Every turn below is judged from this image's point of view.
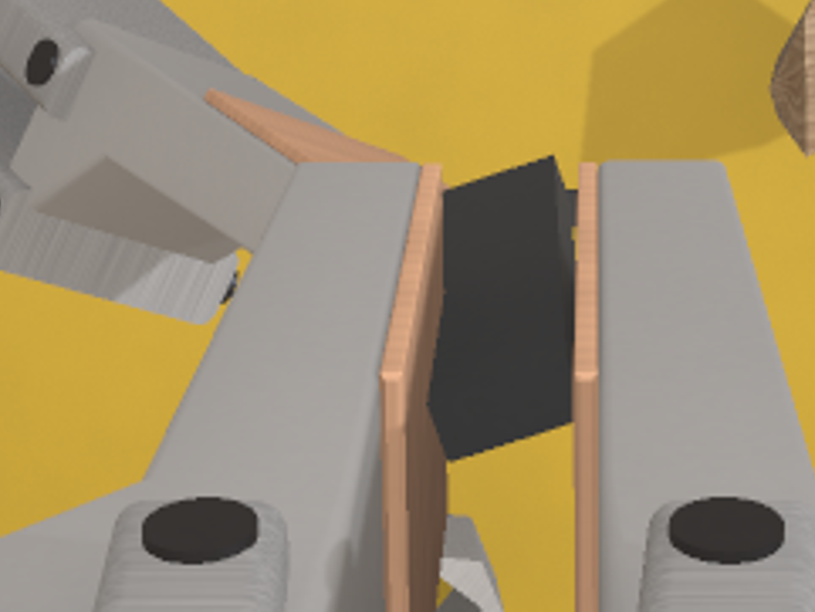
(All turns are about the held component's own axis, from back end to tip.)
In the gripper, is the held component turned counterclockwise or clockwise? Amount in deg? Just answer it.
counterclockwise, 18°
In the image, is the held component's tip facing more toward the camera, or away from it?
away
